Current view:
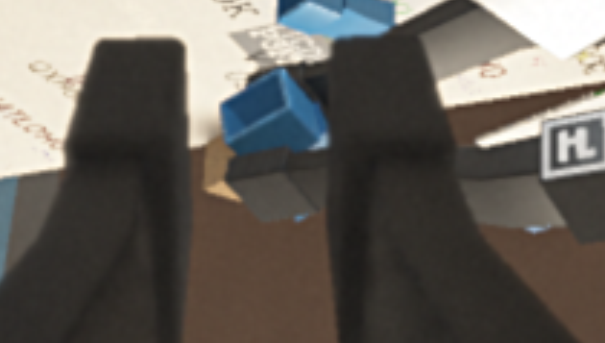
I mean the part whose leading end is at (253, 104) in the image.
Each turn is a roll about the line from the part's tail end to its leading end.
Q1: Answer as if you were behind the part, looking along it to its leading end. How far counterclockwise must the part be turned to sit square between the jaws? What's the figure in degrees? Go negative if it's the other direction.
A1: 20

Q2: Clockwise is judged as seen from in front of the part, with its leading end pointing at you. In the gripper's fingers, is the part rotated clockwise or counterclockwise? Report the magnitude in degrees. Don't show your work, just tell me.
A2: Counterclockwise, 20 degrees

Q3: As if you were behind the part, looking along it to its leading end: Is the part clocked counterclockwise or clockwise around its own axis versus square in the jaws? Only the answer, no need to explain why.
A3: Clockwise

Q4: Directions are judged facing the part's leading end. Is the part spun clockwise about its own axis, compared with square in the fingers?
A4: No
